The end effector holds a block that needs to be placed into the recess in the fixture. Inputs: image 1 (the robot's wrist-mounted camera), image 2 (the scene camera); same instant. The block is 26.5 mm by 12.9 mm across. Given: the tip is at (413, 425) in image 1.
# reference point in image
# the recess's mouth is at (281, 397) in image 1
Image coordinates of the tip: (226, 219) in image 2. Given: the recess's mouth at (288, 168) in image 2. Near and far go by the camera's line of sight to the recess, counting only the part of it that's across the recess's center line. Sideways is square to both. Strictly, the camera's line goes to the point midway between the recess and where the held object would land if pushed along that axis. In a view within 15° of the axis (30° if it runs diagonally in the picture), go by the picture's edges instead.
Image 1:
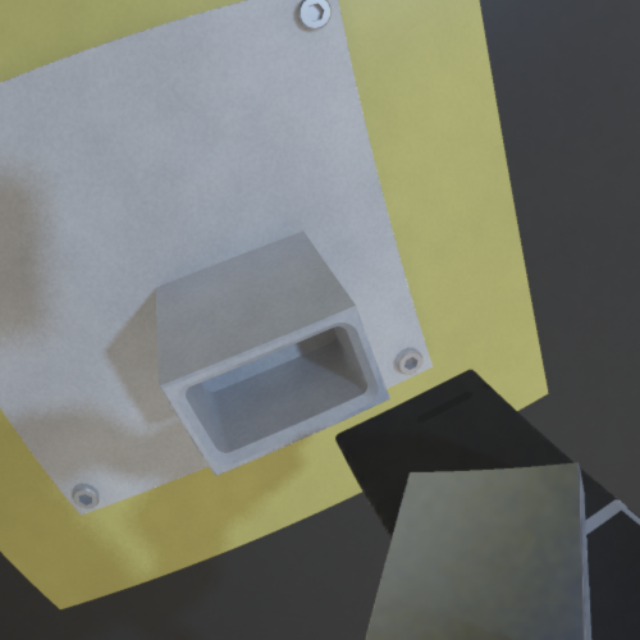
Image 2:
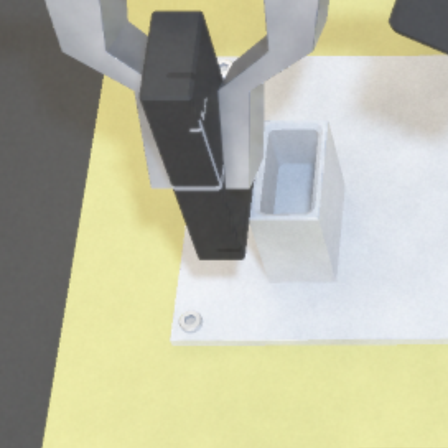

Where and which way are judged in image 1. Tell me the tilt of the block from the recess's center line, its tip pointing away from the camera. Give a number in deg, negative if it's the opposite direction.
1
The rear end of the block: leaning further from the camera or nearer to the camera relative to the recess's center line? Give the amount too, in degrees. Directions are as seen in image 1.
nearer, 1 degree
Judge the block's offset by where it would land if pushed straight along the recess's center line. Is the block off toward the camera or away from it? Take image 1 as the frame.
away
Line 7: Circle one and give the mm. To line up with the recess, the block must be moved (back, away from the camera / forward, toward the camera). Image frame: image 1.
Forward, toward the camera, 16.3 mm
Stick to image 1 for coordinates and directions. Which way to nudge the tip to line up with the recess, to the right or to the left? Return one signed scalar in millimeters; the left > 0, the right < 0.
16.9
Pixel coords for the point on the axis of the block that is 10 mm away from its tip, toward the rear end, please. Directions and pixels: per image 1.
(439, 459)
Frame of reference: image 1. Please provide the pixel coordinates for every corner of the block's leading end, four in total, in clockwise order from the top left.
(338, 434), (467, 370), (480, 415), (360, 477)
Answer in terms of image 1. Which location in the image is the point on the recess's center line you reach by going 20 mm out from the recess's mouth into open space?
(316, 480)
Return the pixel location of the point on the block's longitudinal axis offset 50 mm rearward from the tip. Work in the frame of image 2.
(194, 121)
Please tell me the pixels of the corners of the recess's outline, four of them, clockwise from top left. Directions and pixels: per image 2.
(268, 127), (318, 126), (309, 210), (258, 211)
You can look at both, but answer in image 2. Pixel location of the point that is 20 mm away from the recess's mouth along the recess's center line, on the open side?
(277, 129)
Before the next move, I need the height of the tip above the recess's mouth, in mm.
2.4 mm
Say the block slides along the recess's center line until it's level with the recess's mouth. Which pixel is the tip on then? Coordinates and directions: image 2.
(228, 224)
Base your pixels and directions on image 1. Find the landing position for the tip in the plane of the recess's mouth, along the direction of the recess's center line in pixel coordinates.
(407, 417)
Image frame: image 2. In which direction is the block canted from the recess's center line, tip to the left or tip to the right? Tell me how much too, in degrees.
0 degrees
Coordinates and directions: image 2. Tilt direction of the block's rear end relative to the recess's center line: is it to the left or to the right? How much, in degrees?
0 degrees
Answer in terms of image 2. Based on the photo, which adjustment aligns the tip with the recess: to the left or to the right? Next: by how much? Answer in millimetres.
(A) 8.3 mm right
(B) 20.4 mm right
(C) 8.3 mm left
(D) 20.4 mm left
B
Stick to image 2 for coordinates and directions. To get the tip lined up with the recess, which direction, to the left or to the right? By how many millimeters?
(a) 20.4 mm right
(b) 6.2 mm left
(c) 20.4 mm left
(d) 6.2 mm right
a
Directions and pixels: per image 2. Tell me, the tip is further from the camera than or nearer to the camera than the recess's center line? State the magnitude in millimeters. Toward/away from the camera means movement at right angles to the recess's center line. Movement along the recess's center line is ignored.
nearer, 11.7 mm
